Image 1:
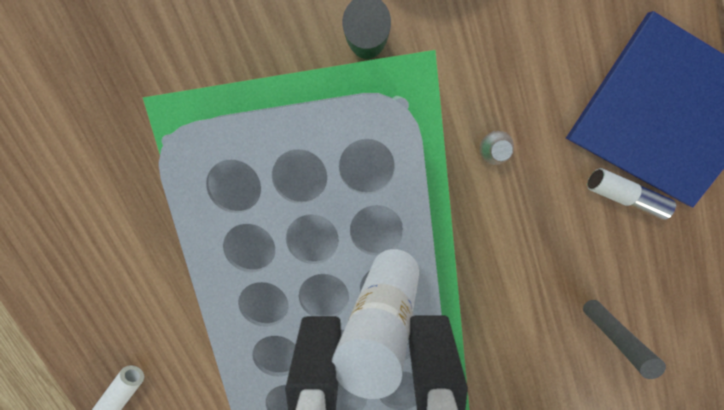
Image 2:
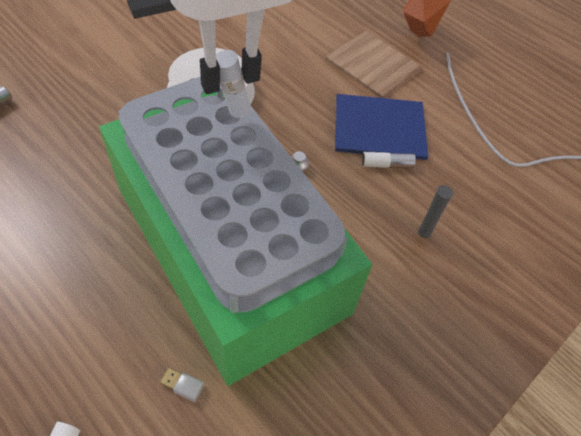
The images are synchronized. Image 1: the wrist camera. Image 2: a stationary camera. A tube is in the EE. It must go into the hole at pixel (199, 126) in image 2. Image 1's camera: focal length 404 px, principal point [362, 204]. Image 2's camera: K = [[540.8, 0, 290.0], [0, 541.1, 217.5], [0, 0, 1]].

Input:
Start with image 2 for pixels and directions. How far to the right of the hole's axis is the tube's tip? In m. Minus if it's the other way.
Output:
0.031
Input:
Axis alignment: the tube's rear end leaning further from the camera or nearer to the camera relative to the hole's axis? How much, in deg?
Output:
Nearer, 4 degrees
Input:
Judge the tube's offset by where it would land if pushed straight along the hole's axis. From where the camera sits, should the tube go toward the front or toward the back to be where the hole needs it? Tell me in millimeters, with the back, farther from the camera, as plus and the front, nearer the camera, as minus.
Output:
-3 mm
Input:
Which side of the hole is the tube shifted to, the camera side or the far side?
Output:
The far side, 3 mm.
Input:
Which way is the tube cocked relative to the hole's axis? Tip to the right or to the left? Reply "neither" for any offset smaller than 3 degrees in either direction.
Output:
Right
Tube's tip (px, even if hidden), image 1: [395, 269]
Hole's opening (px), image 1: [312, 239]
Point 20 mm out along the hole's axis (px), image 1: [304, 262]
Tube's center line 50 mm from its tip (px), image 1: [367, 366]
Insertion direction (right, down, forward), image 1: [0.01, -0.29, 0.96]
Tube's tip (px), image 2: [240, 110]
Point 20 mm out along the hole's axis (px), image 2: [197, 106]
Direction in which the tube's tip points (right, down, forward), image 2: [0.11, 0.48, 0.87]
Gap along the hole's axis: 0.012 m
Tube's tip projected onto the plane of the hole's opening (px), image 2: [240, 121]
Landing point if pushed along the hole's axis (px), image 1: [393, 255]
